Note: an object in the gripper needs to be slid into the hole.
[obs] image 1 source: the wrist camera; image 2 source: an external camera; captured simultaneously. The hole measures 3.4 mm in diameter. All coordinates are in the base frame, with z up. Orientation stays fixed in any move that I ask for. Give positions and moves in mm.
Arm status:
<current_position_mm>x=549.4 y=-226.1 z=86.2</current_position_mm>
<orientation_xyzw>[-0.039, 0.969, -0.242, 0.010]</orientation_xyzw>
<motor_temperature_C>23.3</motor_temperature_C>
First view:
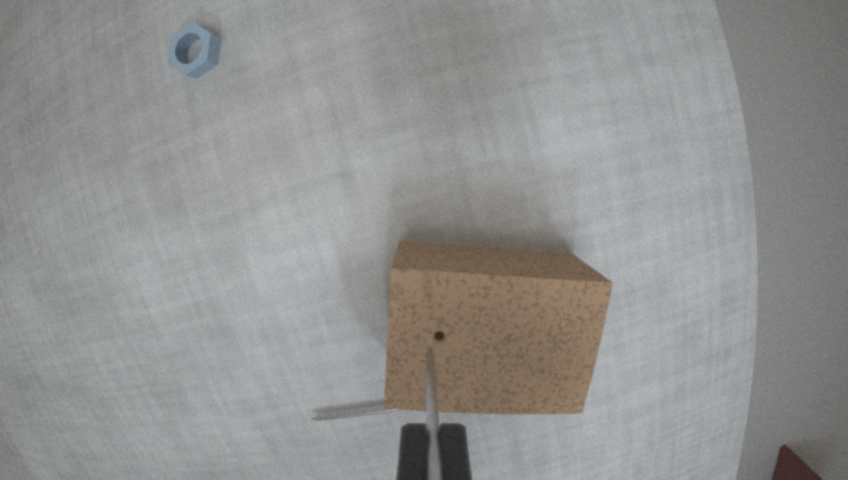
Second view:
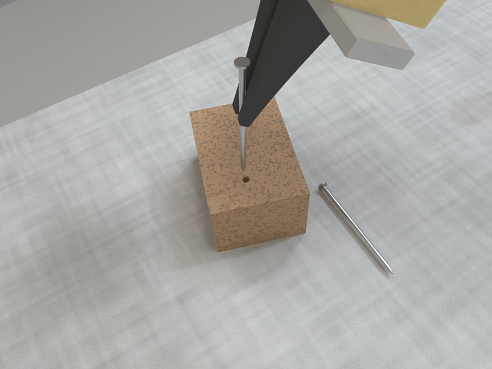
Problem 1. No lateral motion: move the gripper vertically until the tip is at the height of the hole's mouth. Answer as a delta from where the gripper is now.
x=0.0 y=0.0 z=-10.3
